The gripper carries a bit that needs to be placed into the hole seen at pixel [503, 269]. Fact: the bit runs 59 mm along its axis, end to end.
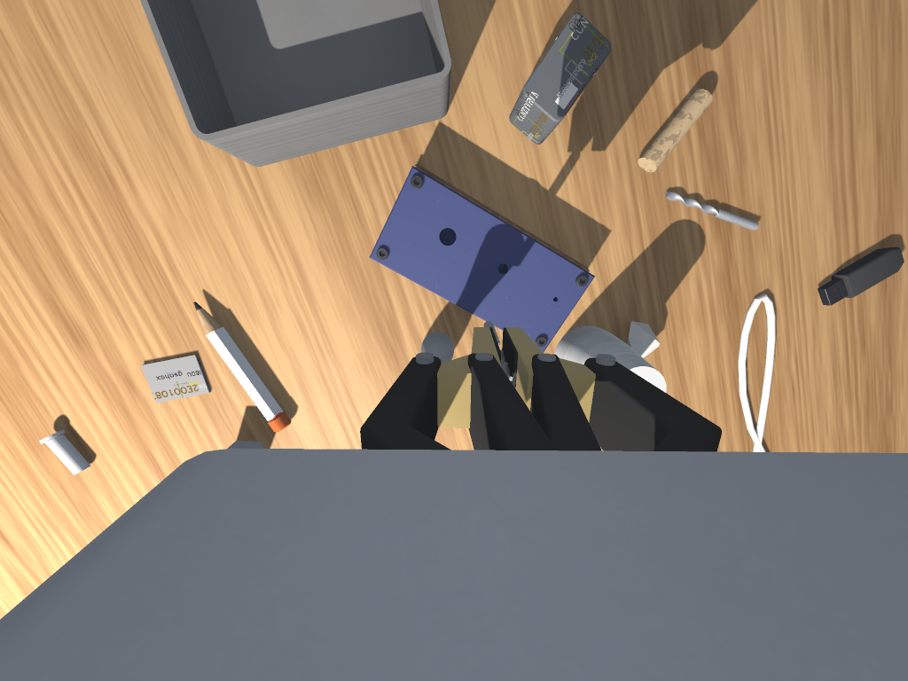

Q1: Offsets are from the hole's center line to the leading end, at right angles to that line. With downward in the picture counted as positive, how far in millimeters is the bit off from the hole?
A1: +22.9 mm
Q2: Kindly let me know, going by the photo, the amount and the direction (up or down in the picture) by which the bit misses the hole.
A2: Down, 22.9 mm
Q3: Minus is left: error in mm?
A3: -9.6 mm
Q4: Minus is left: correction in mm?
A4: 9.6 mm
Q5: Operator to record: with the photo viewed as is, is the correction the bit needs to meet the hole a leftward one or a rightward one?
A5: Rightward
